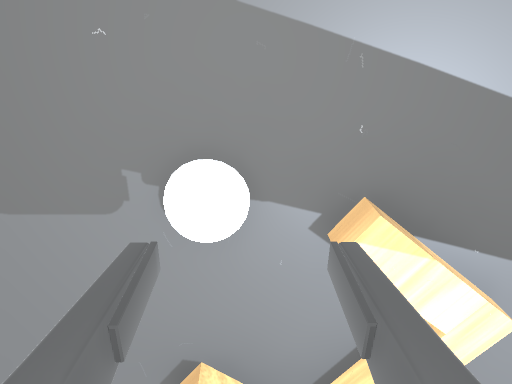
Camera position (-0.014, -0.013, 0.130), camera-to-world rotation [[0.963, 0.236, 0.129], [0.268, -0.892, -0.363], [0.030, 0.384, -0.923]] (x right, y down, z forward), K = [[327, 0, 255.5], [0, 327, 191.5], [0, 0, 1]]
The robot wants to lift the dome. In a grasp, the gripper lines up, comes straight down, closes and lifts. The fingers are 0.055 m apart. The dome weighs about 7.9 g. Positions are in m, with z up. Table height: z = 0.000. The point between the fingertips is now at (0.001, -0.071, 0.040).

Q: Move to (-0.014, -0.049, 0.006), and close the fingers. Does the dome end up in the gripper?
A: No.
